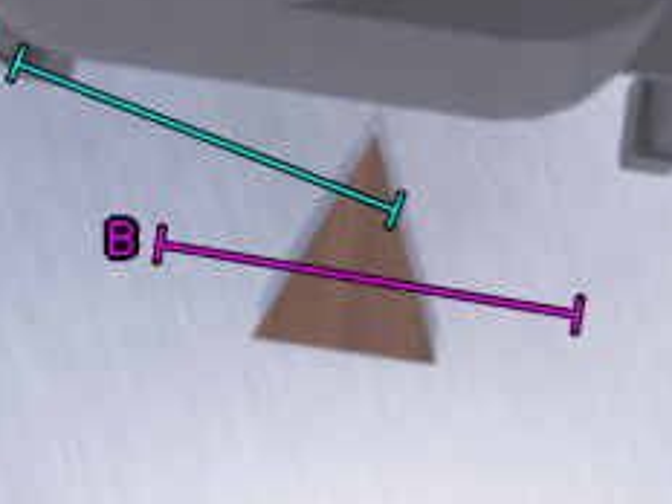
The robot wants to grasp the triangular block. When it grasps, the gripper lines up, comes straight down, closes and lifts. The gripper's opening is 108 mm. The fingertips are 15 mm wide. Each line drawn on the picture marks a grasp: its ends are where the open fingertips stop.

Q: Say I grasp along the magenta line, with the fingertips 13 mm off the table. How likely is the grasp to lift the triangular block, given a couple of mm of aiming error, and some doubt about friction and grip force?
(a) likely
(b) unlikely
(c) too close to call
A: a
